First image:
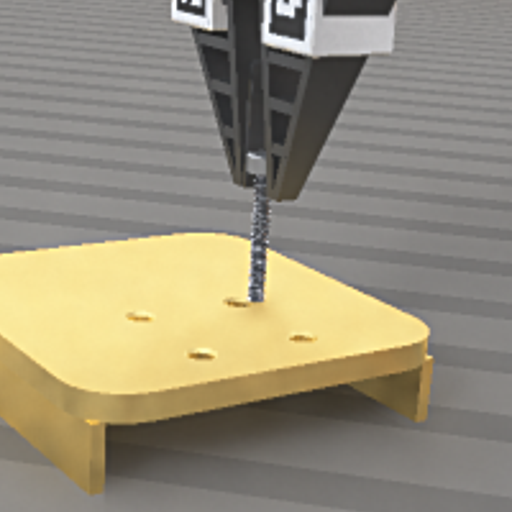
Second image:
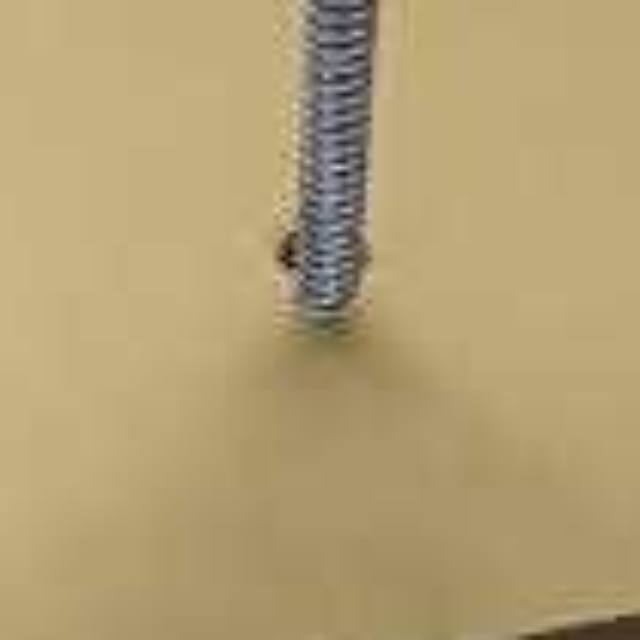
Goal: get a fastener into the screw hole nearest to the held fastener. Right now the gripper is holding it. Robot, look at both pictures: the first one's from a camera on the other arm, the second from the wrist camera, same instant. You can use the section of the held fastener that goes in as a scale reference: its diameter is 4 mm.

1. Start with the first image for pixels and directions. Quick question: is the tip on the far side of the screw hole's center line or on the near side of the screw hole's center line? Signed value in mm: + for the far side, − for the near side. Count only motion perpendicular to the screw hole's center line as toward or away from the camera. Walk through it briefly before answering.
The first image: tip at x=255, y=300, screw hole at x=237, y=302
The second image: tip at x=325, y=294, screw hole at x=325, y=243
Let g be the gap along the axis, d the offset away from the first image's camera, and s the offset to the right in the first image
s ≈ 3.9 mm
In the first image it looks 0.6 mm out along the axis: 0.95 g + 0.31 d = 0.6
In the second image it looks 0.2 mm across the axis (right is positive): 0.95 d - 0.3 s = 0.2
Solving: g = 0.2 mm, d = 1.4 mm
Answer: 1.4
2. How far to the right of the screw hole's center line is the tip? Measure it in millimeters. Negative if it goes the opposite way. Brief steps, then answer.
Tip at x=255, y=300, screw hole at x=237, y=302
Gap along the axis ≈ 0.2 mm
Pushed straight in, it lands at x=255, y=301
Its miss has a component of 17.8 px right
Scale that way ≈ 4.54 px/mm
Offset = 17.8 / 4.54 = 3.9 mm
Answer: 3.9
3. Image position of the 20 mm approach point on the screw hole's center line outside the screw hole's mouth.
x=243, y=213
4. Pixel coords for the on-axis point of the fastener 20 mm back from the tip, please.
x=261, y=212
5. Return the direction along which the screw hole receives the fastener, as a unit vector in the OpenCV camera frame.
[-0.06, 0.93, 0.37]
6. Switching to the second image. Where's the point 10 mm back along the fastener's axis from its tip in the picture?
x=334, y=143
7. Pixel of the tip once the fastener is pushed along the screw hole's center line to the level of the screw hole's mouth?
x=325, y=297
